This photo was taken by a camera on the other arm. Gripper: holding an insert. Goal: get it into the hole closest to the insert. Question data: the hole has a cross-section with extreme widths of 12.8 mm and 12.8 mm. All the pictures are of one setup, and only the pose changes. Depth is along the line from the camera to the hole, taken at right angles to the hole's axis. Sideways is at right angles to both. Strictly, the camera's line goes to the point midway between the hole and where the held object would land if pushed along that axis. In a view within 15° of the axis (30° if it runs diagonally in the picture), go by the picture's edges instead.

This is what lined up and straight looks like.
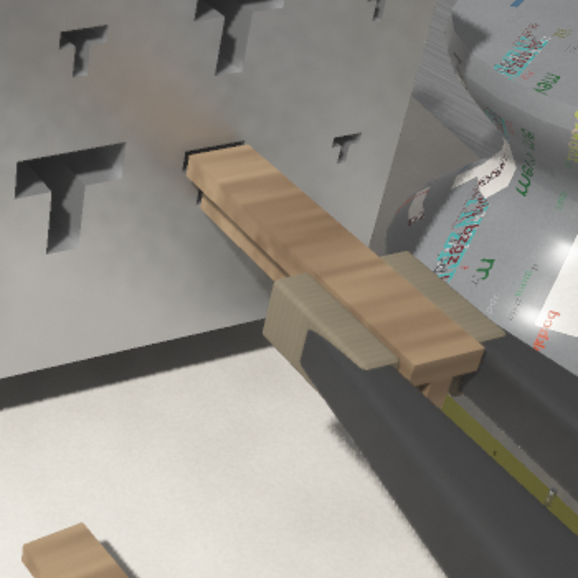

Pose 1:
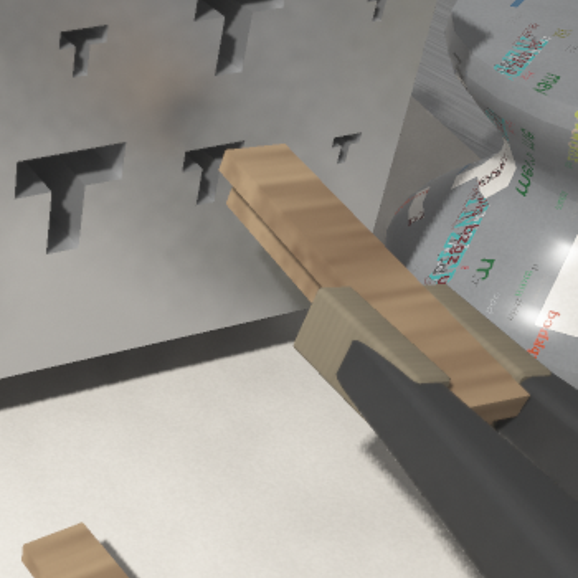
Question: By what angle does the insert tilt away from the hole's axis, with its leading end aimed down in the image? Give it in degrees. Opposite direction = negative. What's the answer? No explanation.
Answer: -4
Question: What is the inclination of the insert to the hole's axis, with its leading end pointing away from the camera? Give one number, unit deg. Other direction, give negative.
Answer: -5
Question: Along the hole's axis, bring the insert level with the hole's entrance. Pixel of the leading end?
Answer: (215, 148)

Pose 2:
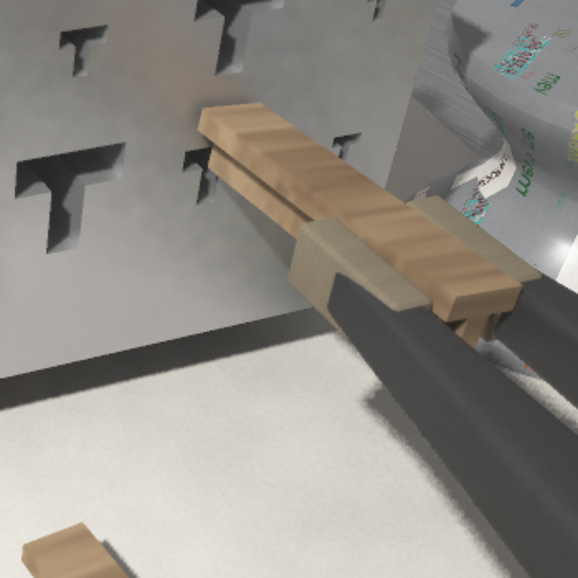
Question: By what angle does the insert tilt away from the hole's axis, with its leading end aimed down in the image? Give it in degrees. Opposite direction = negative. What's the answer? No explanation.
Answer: 3
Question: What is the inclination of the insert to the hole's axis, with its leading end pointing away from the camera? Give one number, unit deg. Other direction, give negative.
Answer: 0
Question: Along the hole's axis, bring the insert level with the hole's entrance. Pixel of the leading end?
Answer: (219, 133)

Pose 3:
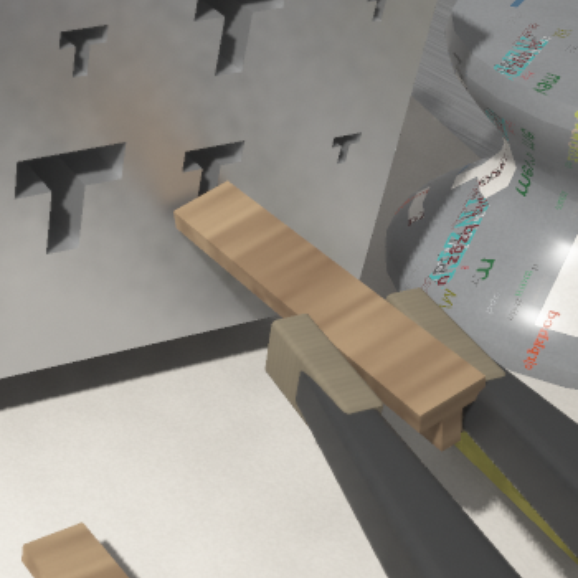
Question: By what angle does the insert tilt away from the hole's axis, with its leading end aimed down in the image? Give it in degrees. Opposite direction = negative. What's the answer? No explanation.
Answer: 4
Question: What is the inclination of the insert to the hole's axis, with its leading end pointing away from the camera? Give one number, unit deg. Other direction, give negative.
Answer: -3
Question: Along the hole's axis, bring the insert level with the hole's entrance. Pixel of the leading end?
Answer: (202, 218)

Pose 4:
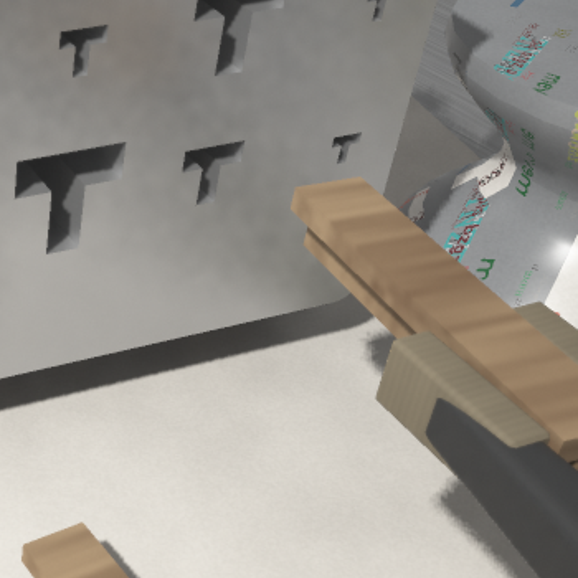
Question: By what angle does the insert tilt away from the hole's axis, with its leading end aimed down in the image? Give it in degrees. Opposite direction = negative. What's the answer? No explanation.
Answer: -2
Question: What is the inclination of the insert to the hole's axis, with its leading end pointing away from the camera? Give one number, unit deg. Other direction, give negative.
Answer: 2
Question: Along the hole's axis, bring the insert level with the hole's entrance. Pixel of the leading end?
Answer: (236, 140)

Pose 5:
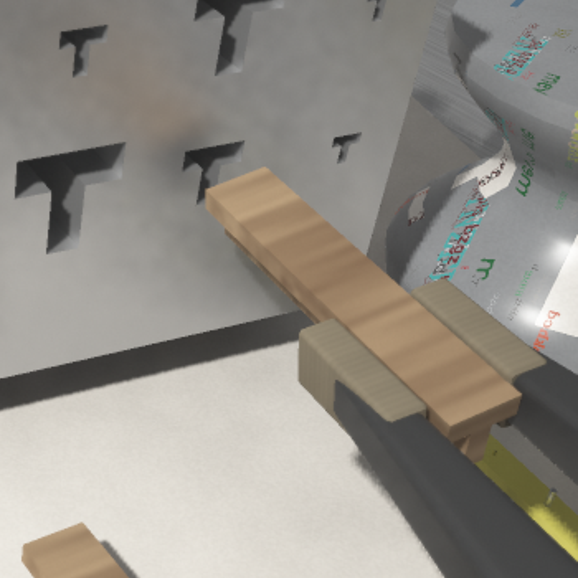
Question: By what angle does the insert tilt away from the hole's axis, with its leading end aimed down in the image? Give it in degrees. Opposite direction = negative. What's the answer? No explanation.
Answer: 0
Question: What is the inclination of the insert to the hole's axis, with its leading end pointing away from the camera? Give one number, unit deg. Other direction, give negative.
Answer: -4
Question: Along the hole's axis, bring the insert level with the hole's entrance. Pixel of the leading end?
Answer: (210, 181)
